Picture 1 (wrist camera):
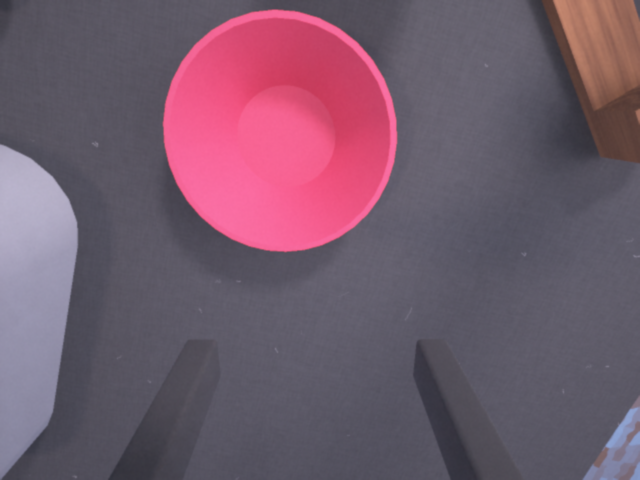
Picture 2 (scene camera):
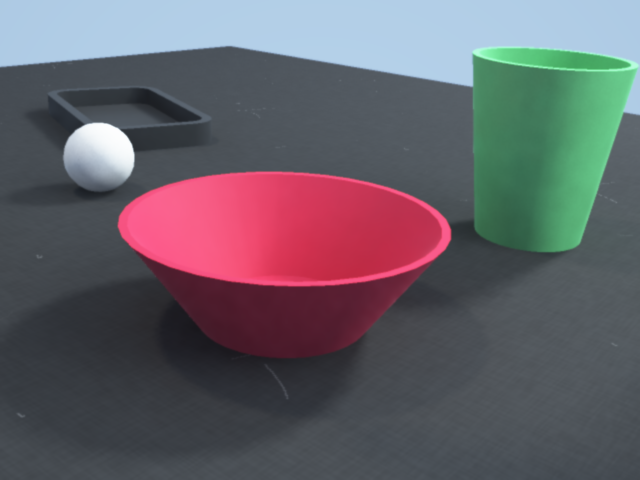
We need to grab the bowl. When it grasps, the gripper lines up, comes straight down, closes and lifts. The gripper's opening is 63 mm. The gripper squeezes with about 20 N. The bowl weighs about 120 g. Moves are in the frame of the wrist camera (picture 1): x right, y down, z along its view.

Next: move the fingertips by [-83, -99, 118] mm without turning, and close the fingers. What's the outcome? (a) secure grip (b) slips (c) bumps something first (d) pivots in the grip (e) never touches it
d

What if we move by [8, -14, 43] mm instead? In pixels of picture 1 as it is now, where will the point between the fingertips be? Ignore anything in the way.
[335, 294]

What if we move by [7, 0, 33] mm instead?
[334, 332]

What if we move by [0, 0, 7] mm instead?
[317, 350]

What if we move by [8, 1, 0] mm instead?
[342, 361]

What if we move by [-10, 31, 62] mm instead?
[297, 381]

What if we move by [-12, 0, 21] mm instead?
[286, 340]

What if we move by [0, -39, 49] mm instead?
[317, 237]

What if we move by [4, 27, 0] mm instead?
[329, 441]
